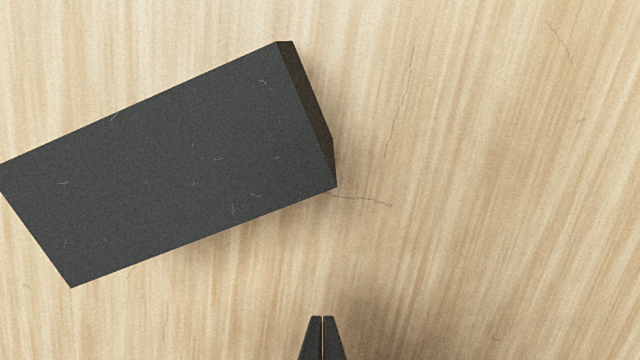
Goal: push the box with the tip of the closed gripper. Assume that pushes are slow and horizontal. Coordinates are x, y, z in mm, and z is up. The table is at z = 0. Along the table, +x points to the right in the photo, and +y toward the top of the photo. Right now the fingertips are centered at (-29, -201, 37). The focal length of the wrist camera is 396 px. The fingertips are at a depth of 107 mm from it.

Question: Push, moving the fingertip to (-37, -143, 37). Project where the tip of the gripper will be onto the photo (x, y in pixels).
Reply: (288, 109)

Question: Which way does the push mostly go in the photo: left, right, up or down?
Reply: up

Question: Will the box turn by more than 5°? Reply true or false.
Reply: true

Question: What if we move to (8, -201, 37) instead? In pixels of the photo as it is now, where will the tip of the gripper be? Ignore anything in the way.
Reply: (460, 324)

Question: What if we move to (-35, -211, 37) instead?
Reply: (303, 351)

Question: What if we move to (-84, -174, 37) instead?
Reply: (102, 233)

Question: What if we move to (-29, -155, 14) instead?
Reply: (323, 138)
